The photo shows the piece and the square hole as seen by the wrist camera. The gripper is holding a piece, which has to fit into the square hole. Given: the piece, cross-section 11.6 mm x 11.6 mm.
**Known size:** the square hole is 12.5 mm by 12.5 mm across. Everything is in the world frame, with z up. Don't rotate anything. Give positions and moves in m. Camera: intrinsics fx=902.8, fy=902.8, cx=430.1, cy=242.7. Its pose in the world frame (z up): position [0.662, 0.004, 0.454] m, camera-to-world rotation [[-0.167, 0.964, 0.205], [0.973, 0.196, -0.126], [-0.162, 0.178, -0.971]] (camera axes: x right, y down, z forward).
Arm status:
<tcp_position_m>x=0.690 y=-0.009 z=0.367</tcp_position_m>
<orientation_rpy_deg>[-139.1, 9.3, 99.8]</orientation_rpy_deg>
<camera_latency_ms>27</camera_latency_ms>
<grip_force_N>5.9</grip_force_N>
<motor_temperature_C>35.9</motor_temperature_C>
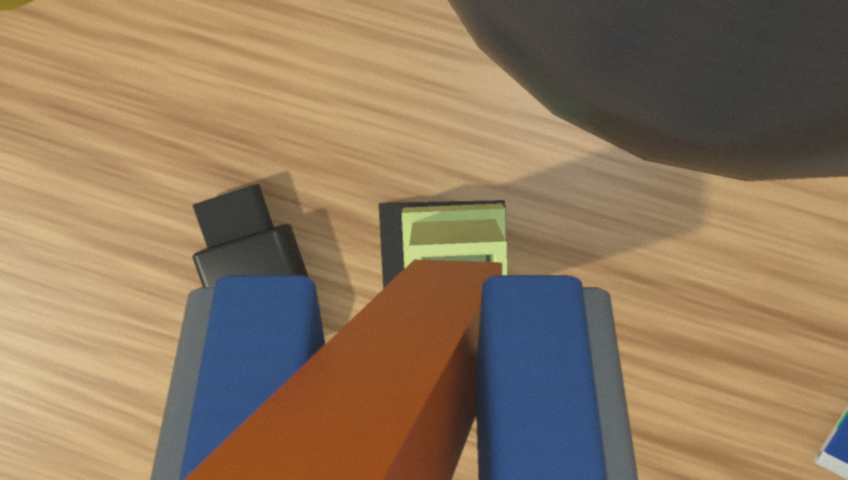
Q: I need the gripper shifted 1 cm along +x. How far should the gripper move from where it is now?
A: x=0.010 y=0.000 z=0.000
